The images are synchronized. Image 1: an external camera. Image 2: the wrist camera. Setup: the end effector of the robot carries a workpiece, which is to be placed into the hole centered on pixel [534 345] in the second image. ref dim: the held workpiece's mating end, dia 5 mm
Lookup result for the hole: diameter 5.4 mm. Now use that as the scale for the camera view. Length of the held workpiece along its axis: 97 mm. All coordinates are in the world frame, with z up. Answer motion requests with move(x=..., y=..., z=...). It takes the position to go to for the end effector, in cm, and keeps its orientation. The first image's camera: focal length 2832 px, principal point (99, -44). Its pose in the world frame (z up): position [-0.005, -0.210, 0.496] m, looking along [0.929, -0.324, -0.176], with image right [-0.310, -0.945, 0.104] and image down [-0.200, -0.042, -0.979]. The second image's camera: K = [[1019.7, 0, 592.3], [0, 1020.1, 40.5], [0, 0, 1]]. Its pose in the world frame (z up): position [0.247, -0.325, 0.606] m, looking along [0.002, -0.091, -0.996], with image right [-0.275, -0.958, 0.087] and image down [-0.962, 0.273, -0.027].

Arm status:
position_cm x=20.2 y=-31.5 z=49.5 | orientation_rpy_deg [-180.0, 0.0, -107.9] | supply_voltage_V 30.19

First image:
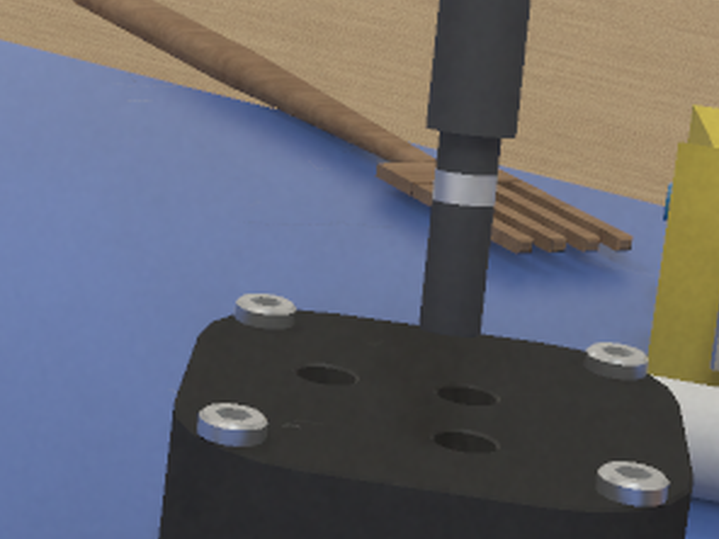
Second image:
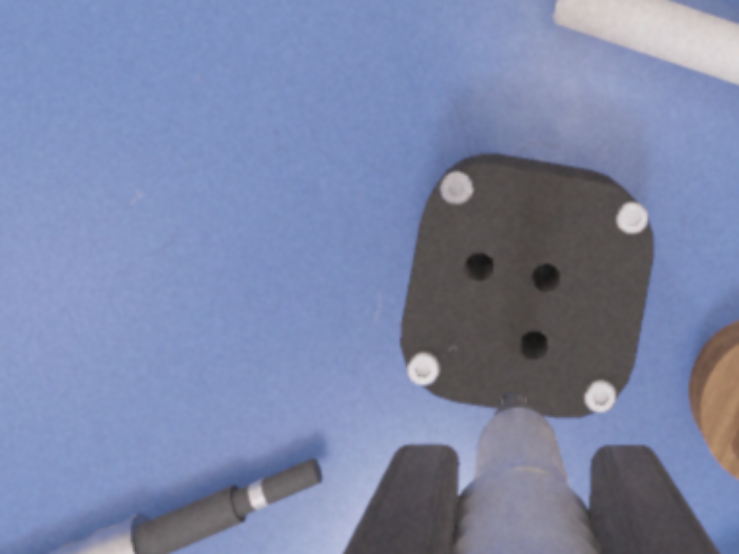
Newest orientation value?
[-180.0, 0.0, -107.9]
